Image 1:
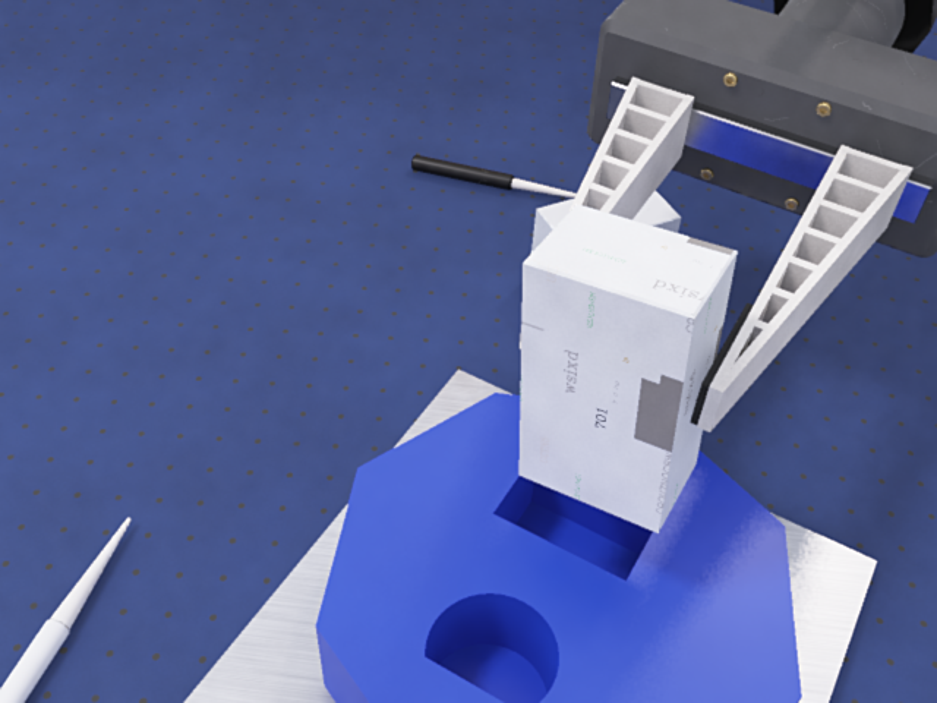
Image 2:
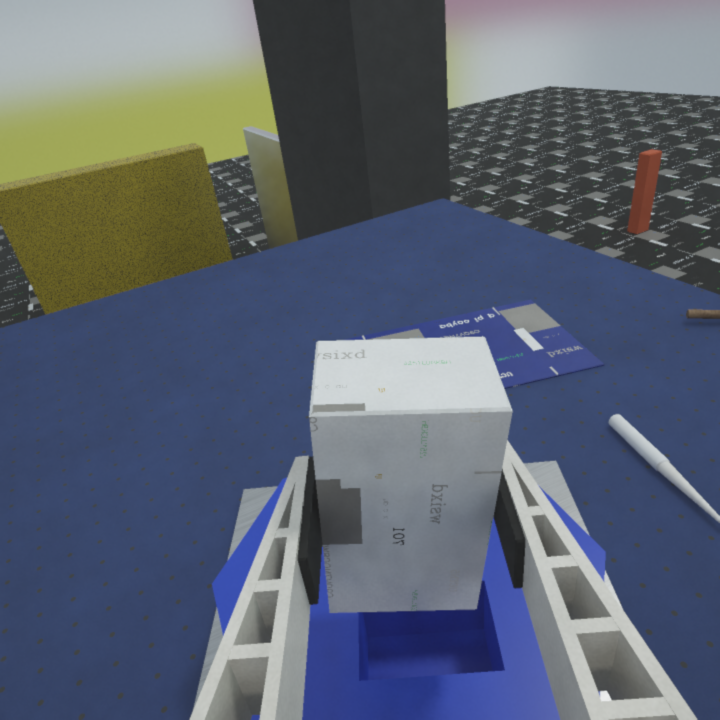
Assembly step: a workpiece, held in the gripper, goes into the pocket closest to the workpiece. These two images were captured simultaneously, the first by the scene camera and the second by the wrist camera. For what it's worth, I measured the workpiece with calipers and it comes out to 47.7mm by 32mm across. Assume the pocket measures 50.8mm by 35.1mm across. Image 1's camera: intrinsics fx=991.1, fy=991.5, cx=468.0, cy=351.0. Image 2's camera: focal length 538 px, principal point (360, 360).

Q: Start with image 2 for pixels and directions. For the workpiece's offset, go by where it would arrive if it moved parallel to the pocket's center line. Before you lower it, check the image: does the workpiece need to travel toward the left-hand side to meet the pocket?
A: No

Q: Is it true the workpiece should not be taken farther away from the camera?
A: Yes

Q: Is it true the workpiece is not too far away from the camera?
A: No

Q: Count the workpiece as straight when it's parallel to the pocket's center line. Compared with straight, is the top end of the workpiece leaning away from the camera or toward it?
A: Toward

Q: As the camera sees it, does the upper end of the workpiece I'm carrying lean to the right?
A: Yes

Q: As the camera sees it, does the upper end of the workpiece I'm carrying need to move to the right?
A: No

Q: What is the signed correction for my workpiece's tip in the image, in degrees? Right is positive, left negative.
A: 5°
